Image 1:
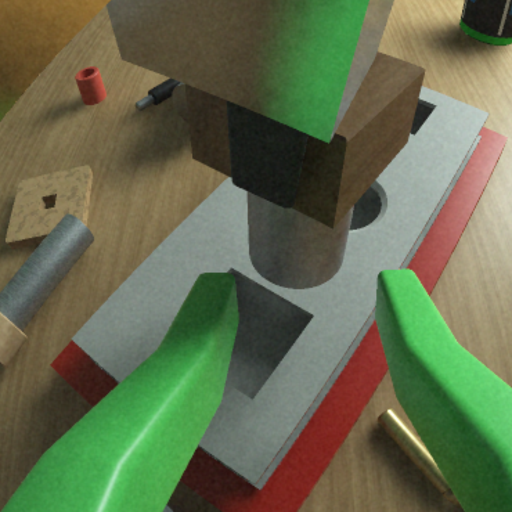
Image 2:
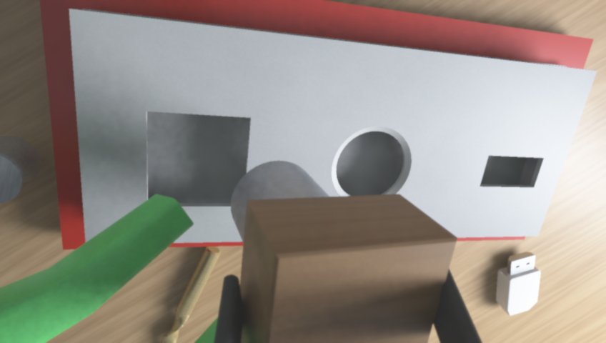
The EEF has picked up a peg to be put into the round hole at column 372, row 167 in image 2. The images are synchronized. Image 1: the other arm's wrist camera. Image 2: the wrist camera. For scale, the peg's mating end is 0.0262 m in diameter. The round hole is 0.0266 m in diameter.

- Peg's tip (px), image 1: (296, 250)
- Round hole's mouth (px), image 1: (344, 198)
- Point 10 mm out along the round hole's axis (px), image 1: (346, 179)
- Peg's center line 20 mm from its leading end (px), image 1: (301, 197)
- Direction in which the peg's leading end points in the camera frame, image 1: [-0.09, 0.68, 0.73]
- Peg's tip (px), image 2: (274, 201)
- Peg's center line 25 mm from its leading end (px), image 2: (302, 245)
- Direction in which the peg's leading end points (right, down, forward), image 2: [-0.34, -0.37, 0.87]
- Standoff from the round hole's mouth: 17.7 mm
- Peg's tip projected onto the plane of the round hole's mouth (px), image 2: (265, 179)
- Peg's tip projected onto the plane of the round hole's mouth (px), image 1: (297, 284)

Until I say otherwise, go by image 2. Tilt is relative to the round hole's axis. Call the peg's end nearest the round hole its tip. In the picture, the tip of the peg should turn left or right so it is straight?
right

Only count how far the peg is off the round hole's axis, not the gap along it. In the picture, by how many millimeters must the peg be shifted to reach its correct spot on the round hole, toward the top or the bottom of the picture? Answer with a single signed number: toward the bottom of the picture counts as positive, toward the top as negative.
-0.7 mm

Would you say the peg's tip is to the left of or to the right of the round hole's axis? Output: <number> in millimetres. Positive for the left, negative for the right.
38.8

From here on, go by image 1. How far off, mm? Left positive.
14.1 mm

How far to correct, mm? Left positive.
-14.1 mm
